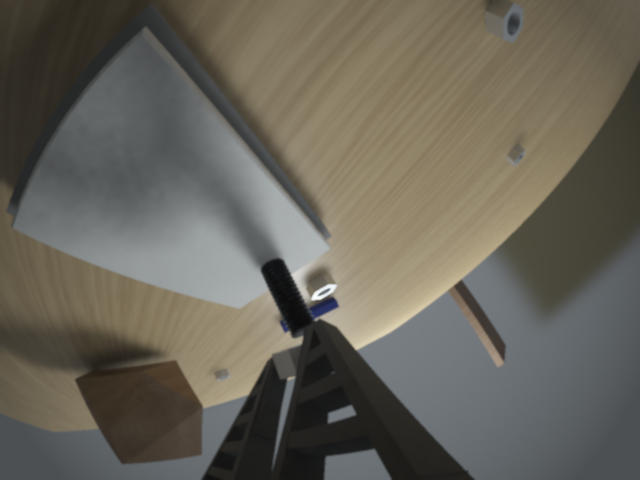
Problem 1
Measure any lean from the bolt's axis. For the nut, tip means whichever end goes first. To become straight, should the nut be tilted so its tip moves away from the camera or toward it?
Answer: It should be tilted so its tip moves away from the camera.

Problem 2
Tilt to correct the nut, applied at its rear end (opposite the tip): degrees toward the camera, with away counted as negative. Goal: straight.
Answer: 8.5°

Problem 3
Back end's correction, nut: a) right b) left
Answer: a

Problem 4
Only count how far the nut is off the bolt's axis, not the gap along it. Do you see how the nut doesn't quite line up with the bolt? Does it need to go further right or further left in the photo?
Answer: It needs to go further right.

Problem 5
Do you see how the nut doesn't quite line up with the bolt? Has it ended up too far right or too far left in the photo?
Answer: It's ended up too far left.
